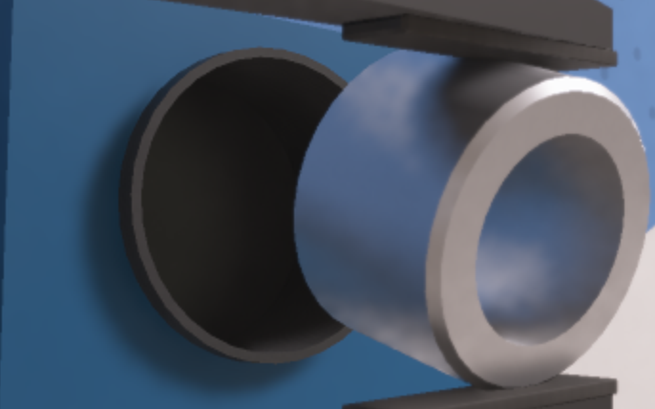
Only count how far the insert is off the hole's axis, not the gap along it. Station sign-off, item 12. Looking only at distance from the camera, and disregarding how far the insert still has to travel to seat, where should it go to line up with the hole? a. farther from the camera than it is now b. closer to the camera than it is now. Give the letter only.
a
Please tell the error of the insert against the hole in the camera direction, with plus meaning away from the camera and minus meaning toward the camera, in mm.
-1.8 mm
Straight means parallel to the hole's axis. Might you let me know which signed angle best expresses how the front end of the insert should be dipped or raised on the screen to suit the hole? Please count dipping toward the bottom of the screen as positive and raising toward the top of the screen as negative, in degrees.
+17°
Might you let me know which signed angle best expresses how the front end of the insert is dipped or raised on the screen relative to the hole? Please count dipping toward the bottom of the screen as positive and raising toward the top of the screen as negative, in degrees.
-17°
